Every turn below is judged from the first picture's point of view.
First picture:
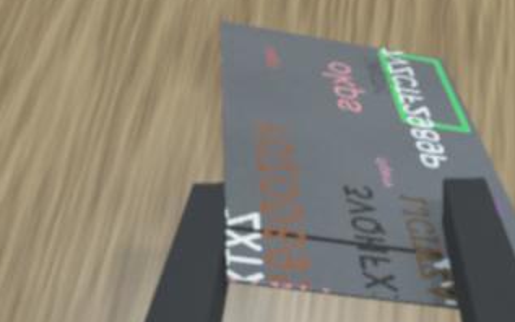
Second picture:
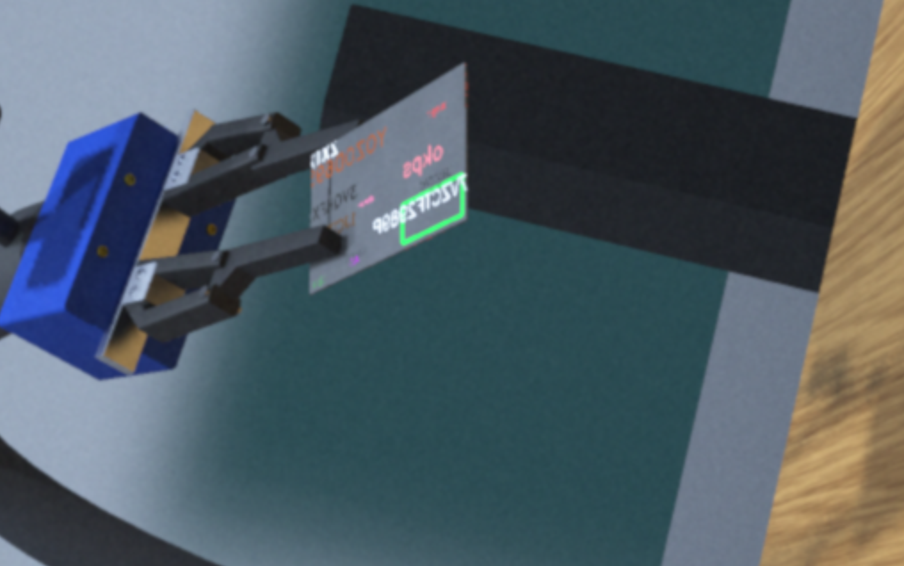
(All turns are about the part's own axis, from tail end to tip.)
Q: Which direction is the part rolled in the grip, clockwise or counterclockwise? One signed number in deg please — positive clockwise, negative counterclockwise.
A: 15
